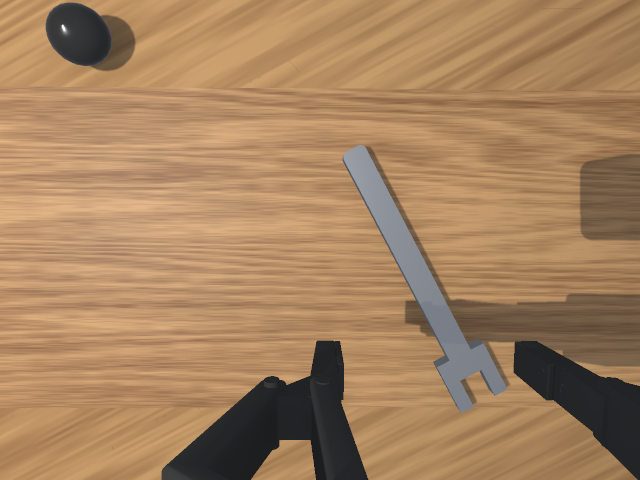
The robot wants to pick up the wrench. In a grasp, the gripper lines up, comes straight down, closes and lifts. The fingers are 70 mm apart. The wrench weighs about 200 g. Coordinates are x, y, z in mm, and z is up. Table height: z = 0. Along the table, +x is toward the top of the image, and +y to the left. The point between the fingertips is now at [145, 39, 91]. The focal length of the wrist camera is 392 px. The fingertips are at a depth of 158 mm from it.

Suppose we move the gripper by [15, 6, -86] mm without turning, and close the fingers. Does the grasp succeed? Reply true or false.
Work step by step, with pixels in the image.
Open fingertips: [322, 279] and [436, 280]
Their height above the table: 5 mm
Way in: a finger hits the wrench at [438, 287].
Answer: false

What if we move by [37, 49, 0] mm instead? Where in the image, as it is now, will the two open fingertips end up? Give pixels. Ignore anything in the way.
[216, 264] and [394, 265]

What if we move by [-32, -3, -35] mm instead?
[341, 392] and [481, 392]

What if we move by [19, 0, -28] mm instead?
[336, 293] and [485, 294]

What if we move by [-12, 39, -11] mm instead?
[247, 375] and [409, 375]
